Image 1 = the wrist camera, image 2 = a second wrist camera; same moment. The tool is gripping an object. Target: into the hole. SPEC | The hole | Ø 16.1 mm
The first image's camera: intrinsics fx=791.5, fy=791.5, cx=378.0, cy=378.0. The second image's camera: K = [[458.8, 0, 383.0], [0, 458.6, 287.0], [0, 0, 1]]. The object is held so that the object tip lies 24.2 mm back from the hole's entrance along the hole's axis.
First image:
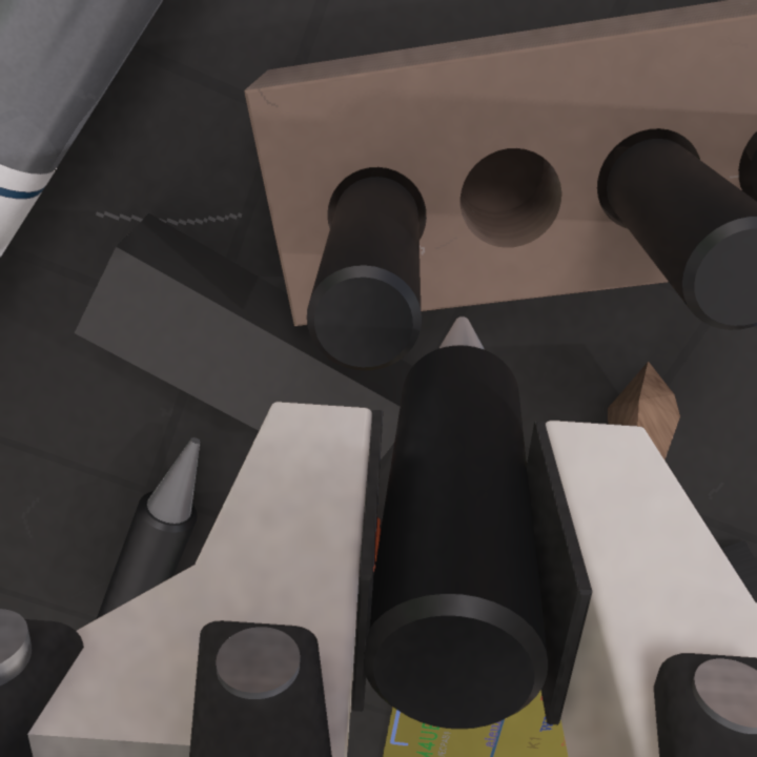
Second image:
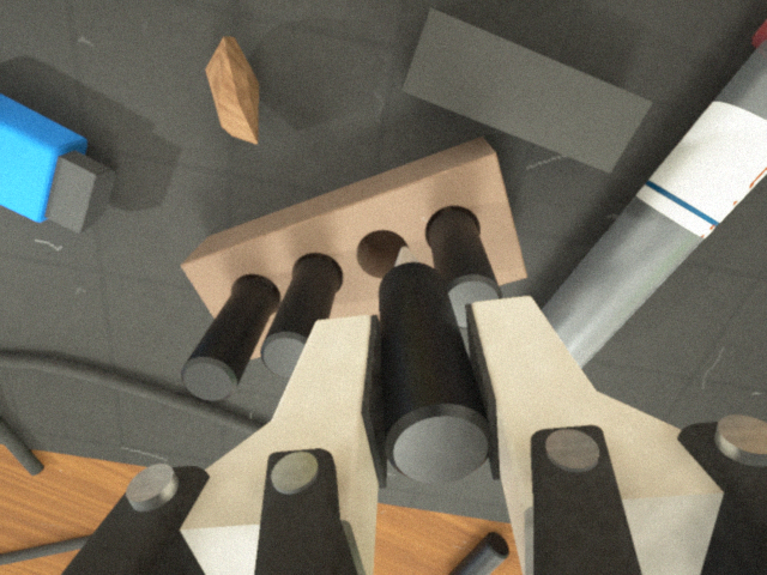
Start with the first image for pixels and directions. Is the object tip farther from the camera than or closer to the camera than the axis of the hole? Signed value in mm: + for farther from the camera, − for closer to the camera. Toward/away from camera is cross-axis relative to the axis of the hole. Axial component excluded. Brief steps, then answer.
The first image: tip at (462, 323), hole at (510, 199)
The second image: tip at (404, 250), hole at (383, 254)
Let g be the gap along the axis, d the offset away from the first image's camera, and s the offset to the right in the first image
s ≈ -11.2 mm
In the first image it looks 13.0 mm out along the axis: 0.3 g + 0.94 d + 0.14 s = 13.0
In the second image it looks -1.5 mm out along the axis: 0.42 g - 0.76 d + 0.51 s = -1.5
Solving: g = 24.1 mm, d = 7.8 mm
So: 7.8
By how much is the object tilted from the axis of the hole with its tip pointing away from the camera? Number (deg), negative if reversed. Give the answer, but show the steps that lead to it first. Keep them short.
Tip at (462, 323)
50 mm back along its center line: (455, 569)
If it were straight, that would be at (496, 573)
The difference has a component of 11.4 px closer to the camera
At about 9.24 px/mm, that's 11.4 / 9.24 = 1.2 mm
Its back end leans asin(1.2 / 50) = 1° that way, so its tip points farther from the camera
So: 1
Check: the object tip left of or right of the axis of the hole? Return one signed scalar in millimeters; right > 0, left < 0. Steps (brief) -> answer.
Tip at (462, 323), hole at (510, 199)
Gap along the axis ≈ 24.2 mm
Pushed straight in, it lands at (453, 262)
Its miss has a component of 70.3 px left
Scale that way ≈ 6.26 px/mm
Offset = 70.3 / 6.26 = 11.2 mm
So: -11.2
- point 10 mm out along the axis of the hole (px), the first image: (518, 218)
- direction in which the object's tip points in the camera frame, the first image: [0.10, -0.47, 0.88]
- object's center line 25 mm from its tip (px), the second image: (413, 303)
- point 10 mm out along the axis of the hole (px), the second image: (381, 269)
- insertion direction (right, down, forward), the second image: [0.04, -0.48, 0.88]
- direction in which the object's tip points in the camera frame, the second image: [-0.03, -0.47, 0.88]
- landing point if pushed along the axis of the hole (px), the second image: (404, 216)
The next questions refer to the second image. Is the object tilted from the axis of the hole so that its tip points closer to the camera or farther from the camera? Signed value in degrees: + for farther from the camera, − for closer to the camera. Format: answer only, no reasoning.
1
